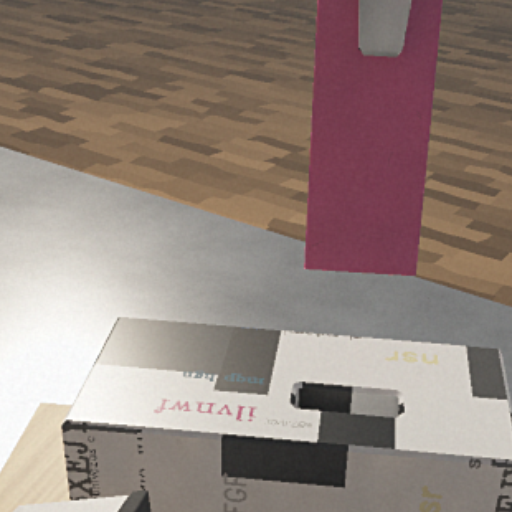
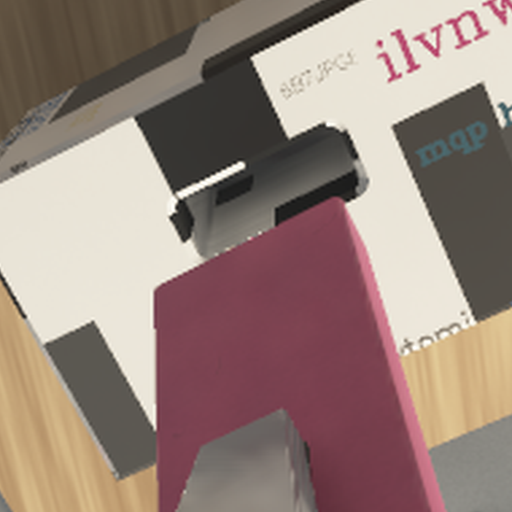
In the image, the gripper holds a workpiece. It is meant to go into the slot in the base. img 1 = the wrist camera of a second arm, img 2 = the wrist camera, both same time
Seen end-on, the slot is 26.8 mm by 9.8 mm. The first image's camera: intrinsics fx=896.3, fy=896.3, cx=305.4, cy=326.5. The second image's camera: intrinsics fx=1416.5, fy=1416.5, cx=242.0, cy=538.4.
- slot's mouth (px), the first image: (347, 399)
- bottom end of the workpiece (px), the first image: (359, 267)
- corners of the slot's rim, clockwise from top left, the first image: (297, 383), (399, 392), (399, 415), (293, 405)
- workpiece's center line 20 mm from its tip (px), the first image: (366, 182)
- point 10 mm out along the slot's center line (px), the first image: (350, 366)
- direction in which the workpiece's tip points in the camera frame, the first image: [-0.05, 0.93, 0.35]
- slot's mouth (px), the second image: (267, 195)
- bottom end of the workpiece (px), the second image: (259, 271)
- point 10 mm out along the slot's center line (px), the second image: (265, 212)
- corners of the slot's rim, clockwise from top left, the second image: (171, 204), (336, 124), (363, 186), (201, 263)
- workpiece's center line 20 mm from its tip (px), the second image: (271, 350)
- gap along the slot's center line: 38.0 mm
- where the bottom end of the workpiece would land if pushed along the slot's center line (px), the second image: (265, 196)
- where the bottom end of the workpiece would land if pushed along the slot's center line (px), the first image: (348, 399)
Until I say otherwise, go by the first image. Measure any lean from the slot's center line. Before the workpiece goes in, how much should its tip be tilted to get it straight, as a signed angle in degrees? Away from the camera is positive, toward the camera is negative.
+10°
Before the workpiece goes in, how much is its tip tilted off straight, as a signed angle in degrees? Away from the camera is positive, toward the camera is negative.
-10°
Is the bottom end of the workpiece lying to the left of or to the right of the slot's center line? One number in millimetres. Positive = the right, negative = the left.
0.3
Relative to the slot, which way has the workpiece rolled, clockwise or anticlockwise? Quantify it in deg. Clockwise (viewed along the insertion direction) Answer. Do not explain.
1 degree anticlockwise
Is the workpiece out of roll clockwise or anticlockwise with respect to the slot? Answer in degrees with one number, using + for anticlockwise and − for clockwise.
1
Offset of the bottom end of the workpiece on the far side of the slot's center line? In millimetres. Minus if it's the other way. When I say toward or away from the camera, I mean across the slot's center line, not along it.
0.0
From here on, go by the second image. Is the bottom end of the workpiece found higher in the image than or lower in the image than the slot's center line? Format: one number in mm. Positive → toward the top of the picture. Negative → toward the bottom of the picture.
-0.1
